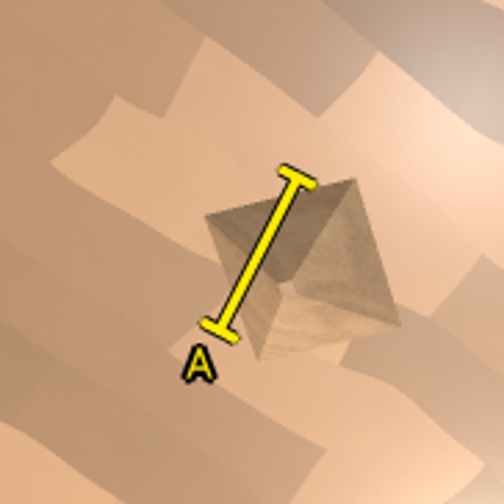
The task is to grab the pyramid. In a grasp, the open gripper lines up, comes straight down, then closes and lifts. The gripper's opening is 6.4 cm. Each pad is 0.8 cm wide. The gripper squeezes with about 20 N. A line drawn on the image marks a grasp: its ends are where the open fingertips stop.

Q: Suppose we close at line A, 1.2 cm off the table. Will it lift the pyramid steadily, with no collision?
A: No
